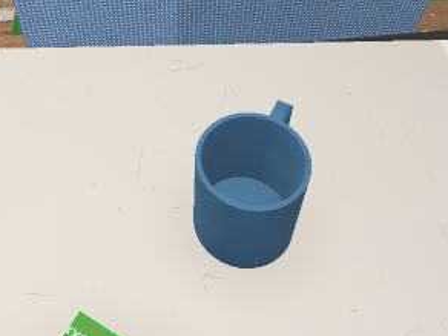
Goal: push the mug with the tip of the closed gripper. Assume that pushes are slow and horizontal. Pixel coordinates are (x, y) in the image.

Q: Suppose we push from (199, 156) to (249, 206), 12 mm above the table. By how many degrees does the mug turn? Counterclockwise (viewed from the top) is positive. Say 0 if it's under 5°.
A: 0
